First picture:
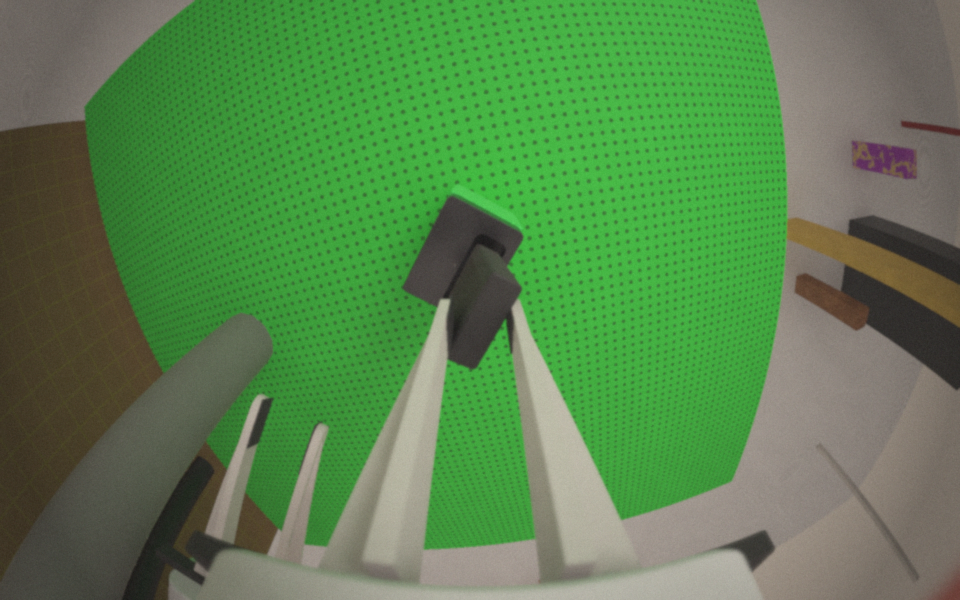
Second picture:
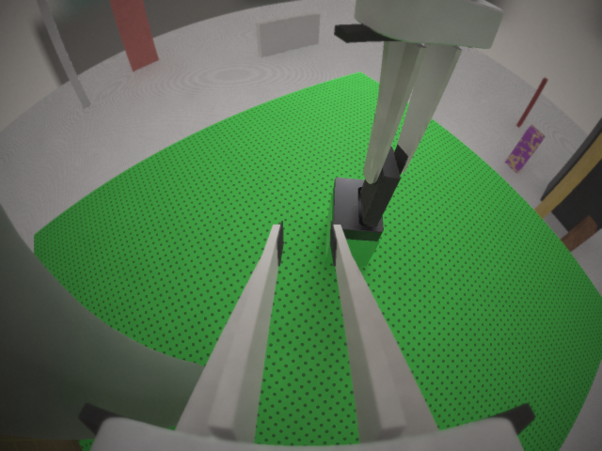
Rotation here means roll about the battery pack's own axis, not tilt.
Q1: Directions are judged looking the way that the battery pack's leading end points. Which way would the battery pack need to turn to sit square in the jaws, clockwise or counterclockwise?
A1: Counterclockwise
